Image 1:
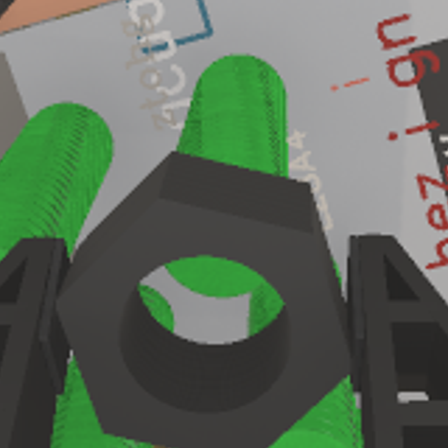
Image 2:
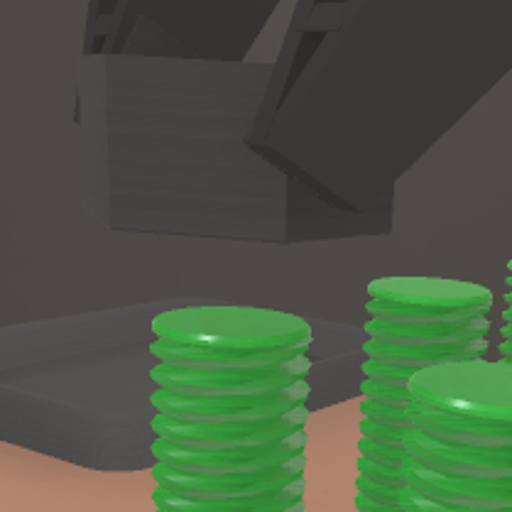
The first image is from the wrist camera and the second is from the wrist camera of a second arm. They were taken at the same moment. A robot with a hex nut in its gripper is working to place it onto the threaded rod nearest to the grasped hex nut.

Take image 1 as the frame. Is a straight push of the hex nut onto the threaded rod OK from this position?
Yes. It's lined up and straight, so guide it straight on.
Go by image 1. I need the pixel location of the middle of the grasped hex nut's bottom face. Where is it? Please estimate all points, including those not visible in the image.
(213, 274)
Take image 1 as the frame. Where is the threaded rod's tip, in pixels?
(221, 239)
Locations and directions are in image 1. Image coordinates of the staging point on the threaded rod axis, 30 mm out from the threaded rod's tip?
(207, 341)
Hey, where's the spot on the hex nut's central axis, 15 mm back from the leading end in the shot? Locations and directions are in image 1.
(206, 328)
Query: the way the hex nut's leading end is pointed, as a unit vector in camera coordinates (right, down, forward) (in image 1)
[0.01, -0.27, 0.96]
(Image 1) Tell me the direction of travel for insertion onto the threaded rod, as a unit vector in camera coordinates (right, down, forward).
[0.01, -0.27, 0.96]
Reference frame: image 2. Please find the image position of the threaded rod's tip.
(232, 320)
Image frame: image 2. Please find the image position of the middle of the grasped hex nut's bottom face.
(234, 221)
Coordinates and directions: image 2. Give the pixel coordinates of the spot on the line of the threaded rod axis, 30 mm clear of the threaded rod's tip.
(235, 54)
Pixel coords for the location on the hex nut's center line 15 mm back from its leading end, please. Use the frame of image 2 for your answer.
(237, 85)
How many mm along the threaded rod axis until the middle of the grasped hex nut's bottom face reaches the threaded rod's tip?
12 mm
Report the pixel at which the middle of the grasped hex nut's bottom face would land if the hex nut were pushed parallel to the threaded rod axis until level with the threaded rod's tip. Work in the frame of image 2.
(233, 321)
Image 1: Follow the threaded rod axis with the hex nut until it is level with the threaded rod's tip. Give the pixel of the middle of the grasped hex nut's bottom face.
(218, 239)
